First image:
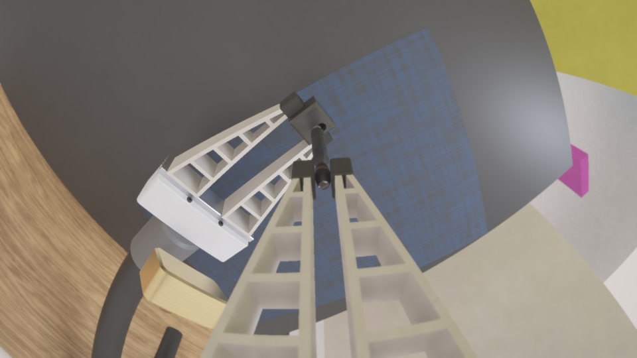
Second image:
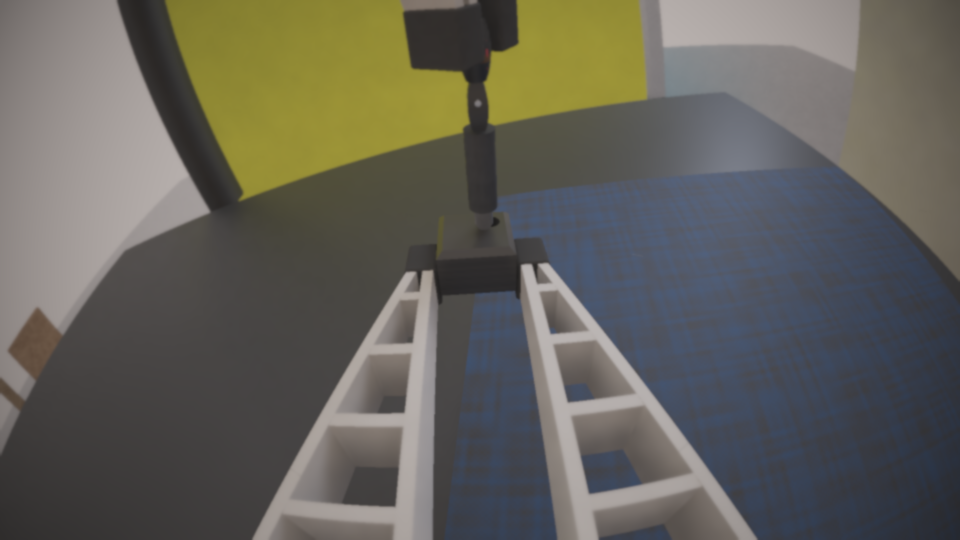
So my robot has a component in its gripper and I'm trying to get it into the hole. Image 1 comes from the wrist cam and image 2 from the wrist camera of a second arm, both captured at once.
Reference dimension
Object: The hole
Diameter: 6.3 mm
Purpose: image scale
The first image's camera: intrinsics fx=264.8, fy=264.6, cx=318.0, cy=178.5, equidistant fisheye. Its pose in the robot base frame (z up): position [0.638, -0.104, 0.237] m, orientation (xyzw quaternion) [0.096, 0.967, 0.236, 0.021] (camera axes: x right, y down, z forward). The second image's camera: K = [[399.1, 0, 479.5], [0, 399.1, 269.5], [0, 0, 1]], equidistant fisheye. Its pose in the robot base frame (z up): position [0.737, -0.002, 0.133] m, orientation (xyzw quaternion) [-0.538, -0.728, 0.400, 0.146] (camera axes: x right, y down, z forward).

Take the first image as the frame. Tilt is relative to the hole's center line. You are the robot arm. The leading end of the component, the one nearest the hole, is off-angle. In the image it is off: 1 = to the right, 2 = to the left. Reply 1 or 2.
1

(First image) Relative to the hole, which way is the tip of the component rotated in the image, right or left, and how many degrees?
Right, 4 degrees

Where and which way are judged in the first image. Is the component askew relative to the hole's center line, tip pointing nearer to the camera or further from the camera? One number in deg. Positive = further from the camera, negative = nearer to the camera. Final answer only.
-1
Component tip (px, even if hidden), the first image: (316, 128)
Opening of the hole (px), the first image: (321, 127)
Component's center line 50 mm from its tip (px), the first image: (322, 170)
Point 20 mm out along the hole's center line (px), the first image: (326, 140)
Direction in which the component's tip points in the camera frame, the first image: [-0.06, -0.60, 0.80]
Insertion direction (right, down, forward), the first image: [-0.12, -0.57, 0.81]
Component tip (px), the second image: (484, 226)
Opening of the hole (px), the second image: (489, 221)
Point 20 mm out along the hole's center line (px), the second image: (487, 164)
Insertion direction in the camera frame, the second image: [0.04, 0.77, 0.64]
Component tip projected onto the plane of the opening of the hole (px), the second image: (484, 227)
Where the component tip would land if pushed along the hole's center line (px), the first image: (316, 127)

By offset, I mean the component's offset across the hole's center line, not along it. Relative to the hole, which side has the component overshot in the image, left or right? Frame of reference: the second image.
Left
